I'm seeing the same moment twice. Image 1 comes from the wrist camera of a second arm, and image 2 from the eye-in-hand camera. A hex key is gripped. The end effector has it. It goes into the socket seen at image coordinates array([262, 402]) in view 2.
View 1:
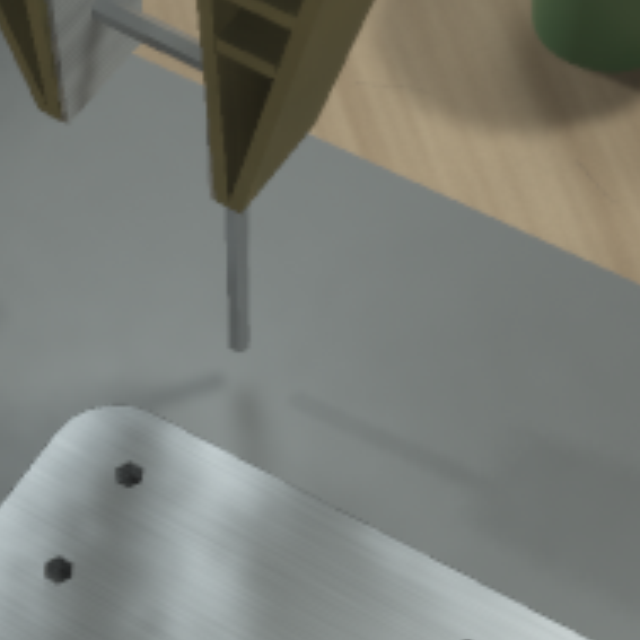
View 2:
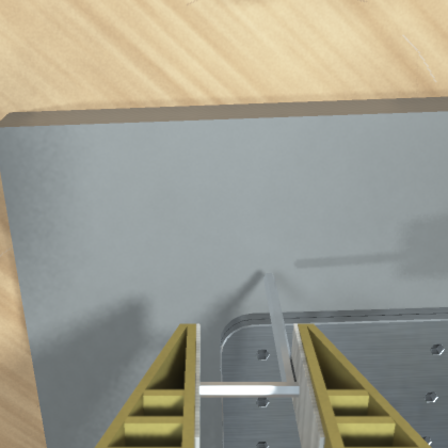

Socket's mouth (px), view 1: (58, 570)
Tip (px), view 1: (239, 344)
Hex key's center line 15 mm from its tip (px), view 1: (238, 279)
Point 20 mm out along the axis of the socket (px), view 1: (42, 492)
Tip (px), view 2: (269, 277)
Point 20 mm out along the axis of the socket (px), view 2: (267, 444)
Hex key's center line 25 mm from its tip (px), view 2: (277, 321)
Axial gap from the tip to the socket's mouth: 0.2 mm
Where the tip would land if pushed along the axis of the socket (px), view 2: (269, 277)
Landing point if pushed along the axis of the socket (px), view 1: (239, 345)
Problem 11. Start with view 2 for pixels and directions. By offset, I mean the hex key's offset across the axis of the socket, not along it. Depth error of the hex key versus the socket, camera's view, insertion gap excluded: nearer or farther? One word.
nearer
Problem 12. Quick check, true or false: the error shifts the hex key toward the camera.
True
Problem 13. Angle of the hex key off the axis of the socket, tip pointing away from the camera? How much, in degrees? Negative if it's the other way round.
0
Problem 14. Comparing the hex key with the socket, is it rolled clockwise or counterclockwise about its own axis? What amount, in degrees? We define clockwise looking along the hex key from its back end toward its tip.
Unclear from this view: probably between 25 deg clockwise and 5 deg counterclockwise. A closer look or another angle would help.
